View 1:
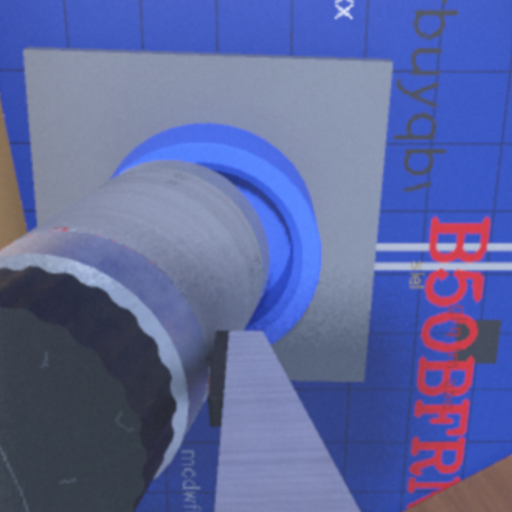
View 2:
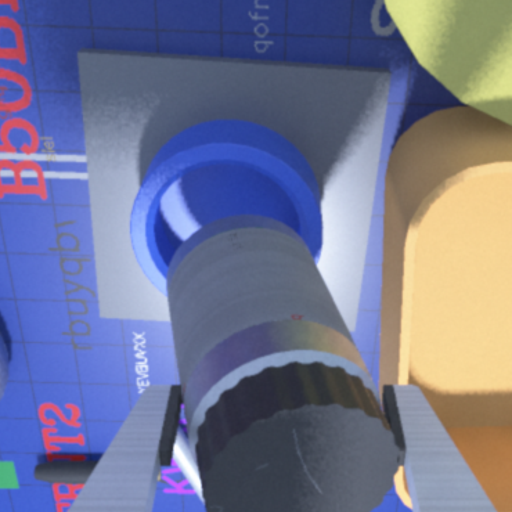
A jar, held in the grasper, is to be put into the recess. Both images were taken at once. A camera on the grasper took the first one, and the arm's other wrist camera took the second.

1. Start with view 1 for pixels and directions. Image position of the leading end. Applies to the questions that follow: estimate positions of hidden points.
[178, 250]
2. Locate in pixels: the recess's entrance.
[203, 259]
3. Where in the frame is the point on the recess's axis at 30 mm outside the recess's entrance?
[193, 318]
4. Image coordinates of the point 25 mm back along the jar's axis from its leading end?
[136, 296]
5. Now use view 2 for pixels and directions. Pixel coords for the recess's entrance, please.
[226, 237]
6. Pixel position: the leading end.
[240, 278]
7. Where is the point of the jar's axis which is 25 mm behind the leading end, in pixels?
[257, 332]
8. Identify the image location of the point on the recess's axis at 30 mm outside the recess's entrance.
[218, 294]
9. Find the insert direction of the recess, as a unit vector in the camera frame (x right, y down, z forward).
[0.00, -0.54, 0.84]
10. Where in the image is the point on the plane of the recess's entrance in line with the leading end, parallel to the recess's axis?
[242, 258]
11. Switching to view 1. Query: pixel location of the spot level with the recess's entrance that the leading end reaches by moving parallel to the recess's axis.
[183, 232]
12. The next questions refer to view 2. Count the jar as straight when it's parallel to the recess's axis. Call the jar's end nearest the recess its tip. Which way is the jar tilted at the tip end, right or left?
Left
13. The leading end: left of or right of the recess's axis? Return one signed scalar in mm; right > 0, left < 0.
4.8
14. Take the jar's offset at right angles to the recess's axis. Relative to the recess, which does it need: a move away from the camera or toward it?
toward
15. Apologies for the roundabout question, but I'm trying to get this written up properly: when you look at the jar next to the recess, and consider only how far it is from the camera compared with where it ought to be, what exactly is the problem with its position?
It's too far from the camera
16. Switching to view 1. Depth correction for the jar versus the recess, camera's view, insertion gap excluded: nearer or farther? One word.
farther
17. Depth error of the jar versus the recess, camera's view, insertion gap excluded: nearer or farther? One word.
nearer
